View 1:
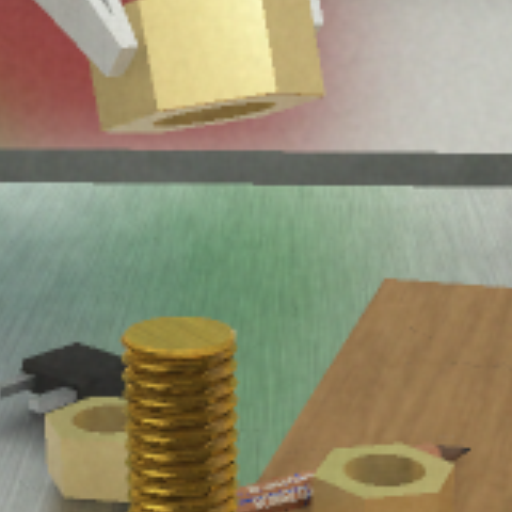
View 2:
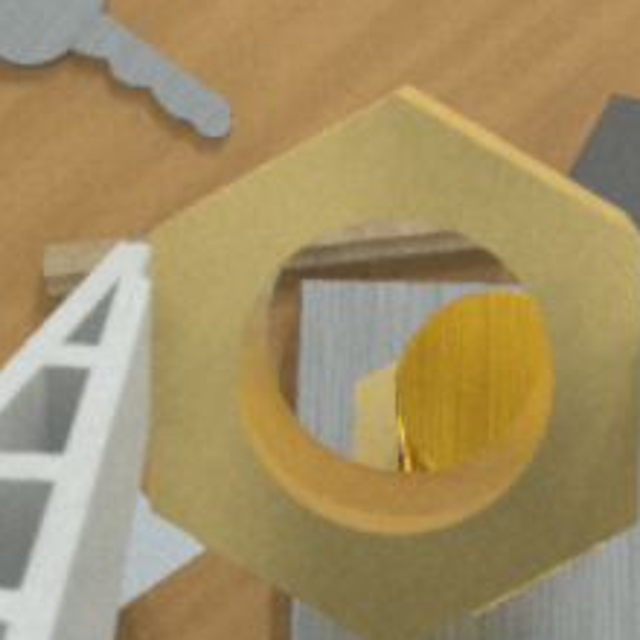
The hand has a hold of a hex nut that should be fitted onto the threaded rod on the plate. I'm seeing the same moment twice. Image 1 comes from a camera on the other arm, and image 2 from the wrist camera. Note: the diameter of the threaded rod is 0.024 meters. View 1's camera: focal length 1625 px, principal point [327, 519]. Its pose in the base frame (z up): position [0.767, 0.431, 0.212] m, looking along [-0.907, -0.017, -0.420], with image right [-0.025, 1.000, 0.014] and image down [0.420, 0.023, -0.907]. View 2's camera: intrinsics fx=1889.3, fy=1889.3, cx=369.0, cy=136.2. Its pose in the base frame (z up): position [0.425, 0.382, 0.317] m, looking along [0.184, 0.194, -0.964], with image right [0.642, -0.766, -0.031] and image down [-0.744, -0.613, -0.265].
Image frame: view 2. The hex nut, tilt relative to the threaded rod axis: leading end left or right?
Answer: Right
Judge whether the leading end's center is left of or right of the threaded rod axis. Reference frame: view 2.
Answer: Left
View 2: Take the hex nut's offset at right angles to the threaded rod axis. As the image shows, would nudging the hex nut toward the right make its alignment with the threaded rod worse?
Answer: No
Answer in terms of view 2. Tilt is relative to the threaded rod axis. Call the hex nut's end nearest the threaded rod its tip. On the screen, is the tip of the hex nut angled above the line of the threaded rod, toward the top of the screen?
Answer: Yes
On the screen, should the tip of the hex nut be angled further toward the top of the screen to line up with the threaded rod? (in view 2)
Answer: No
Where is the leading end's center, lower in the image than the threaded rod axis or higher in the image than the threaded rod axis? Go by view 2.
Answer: Lower
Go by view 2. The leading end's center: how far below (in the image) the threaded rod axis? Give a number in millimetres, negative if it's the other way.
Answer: 1
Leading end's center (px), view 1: [214, 114]
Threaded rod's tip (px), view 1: [179, 332]
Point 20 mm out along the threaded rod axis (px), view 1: [176, 236]
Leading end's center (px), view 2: [405, 333]
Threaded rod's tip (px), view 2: [500, 391]
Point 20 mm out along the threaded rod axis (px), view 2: [507, 364]
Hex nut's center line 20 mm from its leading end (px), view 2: [393, 376]
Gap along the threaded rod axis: 43 mm
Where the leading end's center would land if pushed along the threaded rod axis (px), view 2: [410, 397]
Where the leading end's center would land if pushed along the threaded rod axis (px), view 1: [217, 322]
